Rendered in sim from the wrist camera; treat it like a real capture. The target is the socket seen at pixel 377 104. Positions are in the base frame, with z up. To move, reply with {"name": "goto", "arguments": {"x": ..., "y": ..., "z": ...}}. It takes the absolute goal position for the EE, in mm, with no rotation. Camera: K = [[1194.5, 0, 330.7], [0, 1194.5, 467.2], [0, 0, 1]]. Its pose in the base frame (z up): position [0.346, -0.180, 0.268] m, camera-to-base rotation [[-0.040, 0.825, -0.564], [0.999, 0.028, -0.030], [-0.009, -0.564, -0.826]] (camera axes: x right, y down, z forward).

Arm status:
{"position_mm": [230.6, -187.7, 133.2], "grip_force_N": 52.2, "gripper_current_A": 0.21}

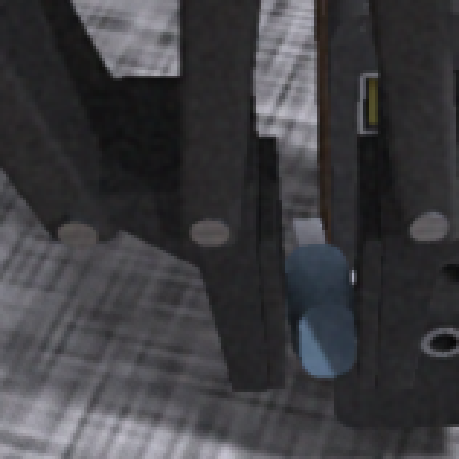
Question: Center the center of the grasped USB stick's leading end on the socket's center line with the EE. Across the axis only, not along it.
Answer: {"name": "goto", "arguments": {"x": 229.8, "y": -174.6, "z": 129.6}}
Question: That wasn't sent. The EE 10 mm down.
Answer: {"name": "goto", "arguments": {"x": 230.6, "y": -187.7, "z": 123.2}}
